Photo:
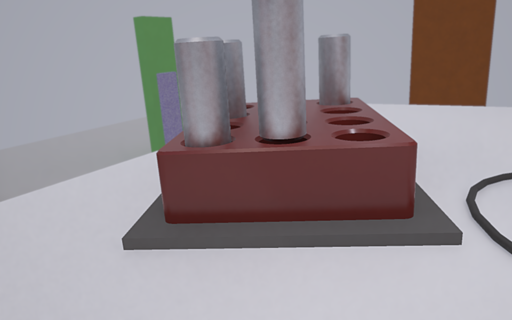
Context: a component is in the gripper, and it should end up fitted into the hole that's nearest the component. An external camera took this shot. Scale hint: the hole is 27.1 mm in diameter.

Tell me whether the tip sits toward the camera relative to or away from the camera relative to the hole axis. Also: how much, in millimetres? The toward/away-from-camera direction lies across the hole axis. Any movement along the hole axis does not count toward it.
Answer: Hard to tell from this view: probably between 6.0 mm toward and 5.0 mm away. I'd look again from closer, or from another side.

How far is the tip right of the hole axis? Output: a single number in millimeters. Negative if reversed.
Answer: +0.1

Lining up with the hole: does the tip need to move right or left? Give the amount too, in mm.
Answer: 0.1 mm left

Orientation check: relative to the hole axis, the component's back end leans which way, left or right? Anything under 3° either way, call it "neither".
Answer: neither
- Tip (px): (282, 137)
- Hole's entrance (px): (282, 137)
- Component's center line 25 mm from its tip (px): (281, 91)
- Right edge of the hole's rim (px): (307, 136)
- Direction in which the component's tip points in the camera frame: [0.06, 0.96, 0.28]
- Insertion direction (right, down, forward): [0.06, 0.96, 0.27]
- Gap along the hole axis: 0.2 mm
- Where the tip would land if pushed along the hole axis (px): (282, 137)
